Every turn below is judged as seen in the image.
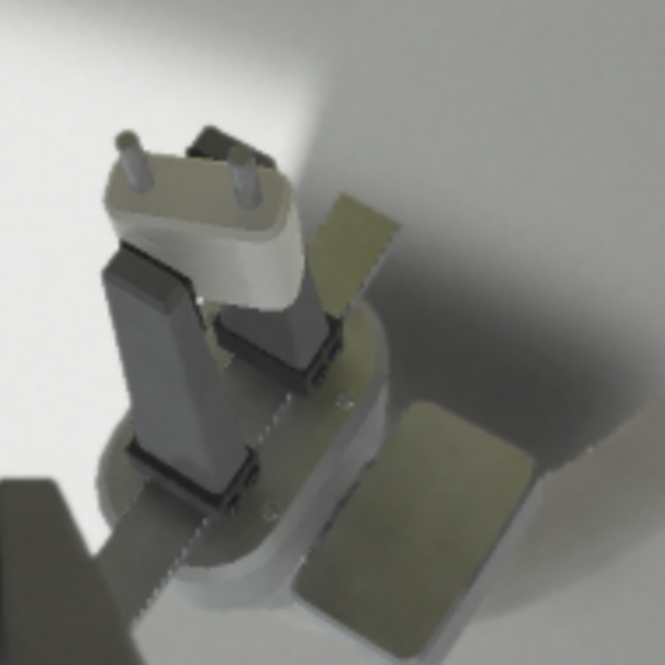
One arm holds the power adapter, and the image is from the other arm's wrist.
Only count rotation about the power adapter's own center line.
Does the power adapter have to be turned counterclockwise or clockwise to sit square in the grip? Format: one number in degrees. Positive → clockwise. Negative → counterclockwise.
21

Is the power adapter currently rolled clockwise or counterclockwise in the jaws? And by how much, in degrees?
21 degrees counterclockwise
